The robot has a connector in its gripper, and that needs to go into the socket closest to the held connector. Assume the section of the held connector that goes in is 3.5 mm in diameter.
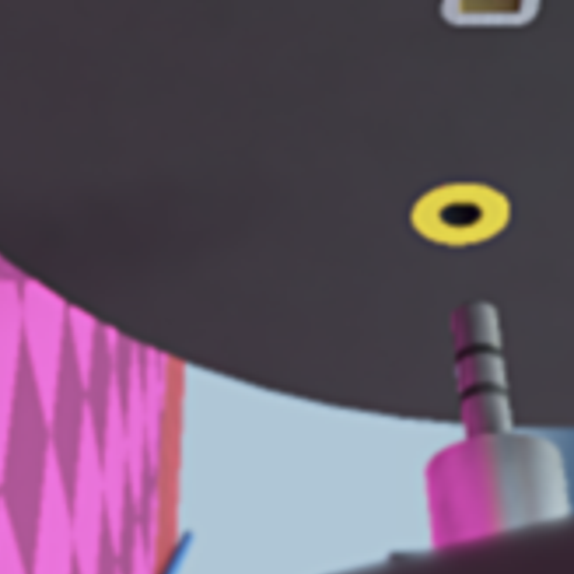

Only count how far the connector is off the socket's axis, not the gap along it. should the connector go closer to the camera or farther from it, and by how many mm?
farther from the camera, 9 mm

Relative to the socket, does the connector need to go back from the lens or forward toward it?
Back from the lens, 9 mm.

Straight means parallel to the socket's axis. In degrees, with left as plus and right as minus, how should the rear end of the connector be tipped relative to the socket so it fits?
+3.2°

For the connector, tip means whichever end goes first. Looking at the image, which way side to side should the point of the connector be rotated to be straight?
Right

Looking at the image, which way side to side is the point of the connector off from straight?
Left
